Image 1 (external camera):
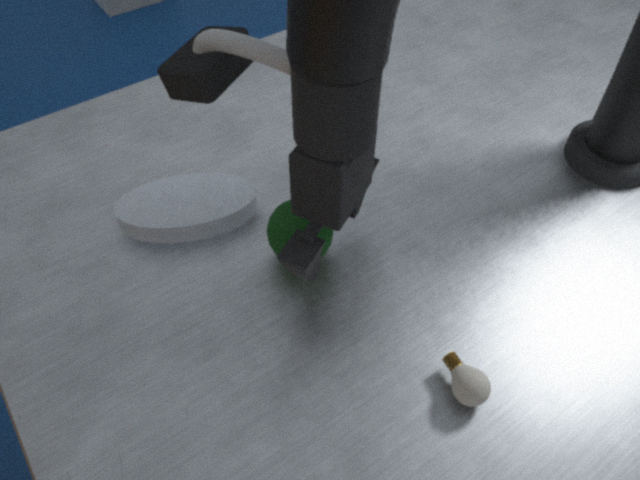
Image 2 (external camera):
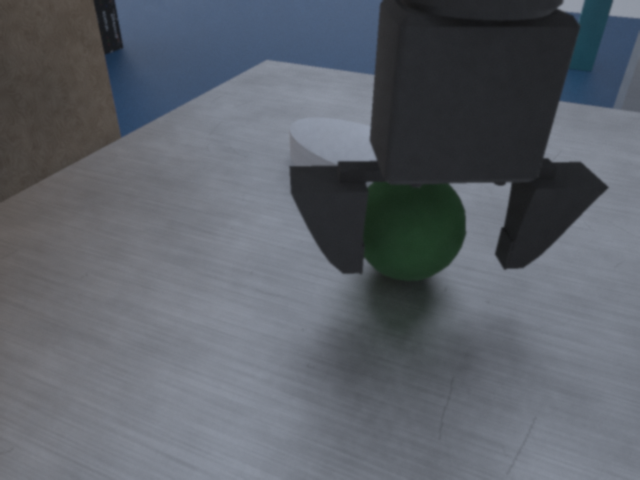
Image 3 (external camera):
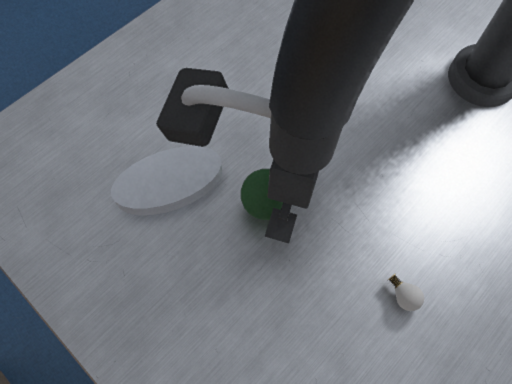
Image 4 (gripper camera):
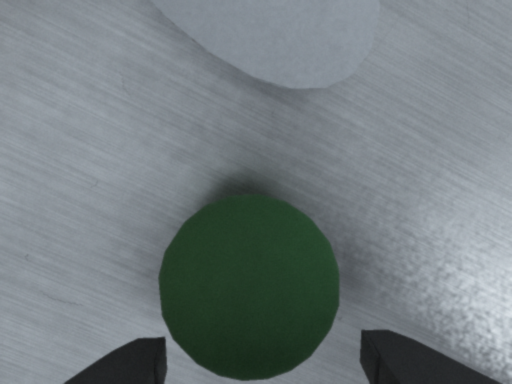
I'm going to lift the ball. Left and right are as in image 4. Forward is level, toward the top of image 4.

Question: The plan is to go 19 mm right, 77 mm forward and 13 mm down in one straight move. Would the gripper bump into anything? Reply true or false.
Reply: true
